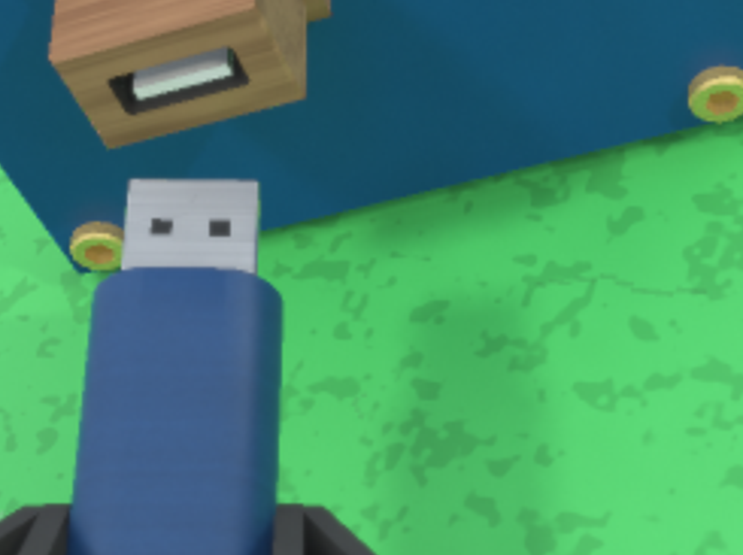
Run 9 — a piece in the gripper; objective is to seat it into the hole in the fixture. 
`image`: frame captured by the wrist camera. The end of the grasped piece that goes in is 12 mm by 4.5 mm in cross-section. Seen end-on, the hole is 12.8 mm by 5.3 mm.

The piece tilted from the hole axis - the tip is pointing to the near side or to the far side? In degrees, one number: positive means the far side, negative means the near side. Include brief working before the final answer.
If it were straight, the piece would be seen about 48° from end-on
It's seen about 52° from end-on
Its tail end leans 52 - 48 = 4° to the far side, so its tip points to the near side
=> -4
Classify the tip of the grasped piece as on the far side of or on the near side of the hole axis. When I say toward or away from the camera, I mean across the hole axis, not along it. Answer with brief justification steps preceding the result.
Tip at [195, 193], hole at [178, 81]
Gap along the axis ≈ 10.0 mm
Pushed straight in, it lands at [199, 115]
Its miss has a component of 32.8 px to the far side
Scale that way ≈ 7.43 px/mm
Offset = 32.8 / 7.43 = 4.4 mm
=> Far side
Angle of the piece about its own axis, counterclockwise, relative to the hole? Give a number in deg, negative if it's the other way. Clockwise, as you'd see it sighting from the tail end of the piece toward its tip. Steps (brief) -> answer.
Across its tip, its midline runs from [130, 192] to [260, 194]
Matched to the hole, that would run from [136, 206] to [255, 180]
So it's rolled about 20° clockwise
=> -20
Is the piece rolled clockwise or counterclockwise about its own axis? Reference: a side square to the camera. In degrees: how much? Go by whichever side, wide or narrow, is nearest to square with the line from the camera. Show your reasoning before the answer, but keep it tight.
Across its tip, its midline runs from [130, 192] to [260, 194]
Square to the camera, that would run from [130, 189] to [259, 198]
So it's rolled about 5° counterclockwise
=> 5° counterclockwise
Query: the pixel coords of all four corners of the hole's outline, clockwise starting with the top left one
[104, 79], [231, 45], [252, 83], [128, 116]
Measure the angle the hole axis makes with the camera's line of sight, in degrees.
45
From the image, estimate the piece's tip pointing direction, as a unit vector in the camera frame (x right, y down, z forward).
[0.02, -0.83, 0.56]
